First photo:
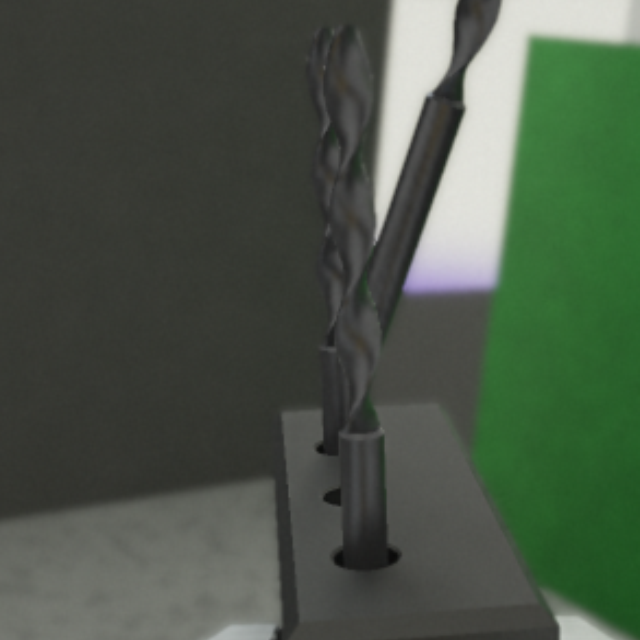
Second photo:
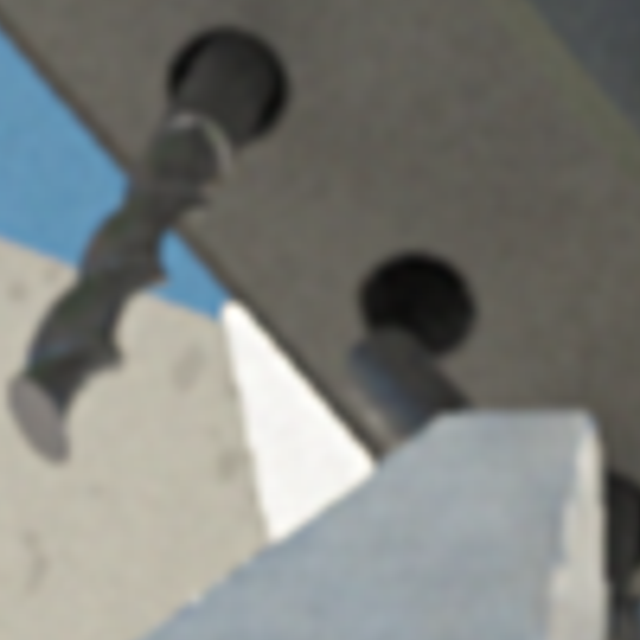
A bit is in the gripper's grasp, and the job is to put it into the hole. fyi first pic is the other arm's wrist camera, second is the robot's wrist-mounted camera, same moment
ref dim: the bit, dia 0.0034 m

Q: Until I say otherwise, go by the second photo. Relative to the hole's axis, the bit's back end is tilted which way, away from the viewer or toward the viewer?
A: toward

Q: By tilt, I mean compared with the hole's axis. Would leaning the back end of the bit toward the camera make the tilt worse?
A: Yes

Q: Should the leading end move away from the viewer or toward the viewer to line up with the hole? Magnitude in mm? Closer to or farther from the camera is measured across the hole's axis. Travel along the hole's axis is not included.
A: 1.7 mm away

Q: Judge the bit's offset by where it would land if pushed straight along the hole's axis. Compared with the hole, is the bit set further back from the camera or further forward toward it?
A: Further forward

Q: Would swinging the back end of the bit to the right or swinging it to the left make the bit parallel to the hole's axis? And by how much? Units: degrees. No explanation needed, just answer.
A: 19° left

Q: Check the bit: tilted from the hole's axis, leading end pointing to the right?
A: no

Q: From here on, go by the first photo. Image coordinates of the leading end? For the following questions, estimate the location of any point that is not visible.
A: (358, 358)

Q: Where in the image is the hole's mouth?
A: (352, 494)

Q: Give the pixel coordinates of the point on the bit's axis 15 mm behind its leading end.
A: (416, 189)

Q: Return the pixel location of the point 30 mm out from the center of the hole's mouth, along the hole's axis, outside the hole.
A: (337, 129)

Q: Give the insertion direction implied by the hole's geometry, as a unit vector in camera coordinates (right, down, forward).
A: [0.02, 0.95, 0.33]

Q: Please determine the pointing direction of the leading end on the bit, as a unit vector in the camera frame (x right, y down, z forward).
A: [-0.32, 0.84, 0.44]

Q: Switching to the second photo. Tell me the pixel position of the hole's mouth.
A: (416, 309)

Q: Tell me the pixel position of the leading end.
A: (382, 367)

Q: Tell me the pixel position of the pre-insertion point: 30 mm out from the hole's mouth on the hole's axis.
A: (321, 611)

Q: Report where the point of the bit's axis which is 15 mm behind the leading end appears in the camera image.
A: (487, 489)

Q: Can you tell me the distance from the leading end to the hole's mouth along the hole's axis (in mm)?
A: 11.4

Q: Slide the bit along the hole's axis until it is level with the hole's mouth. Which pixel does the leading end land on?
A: (414, 270)

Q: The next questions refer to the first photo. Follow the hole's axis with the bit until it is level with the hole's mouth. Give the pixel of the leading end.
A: (363, 487)
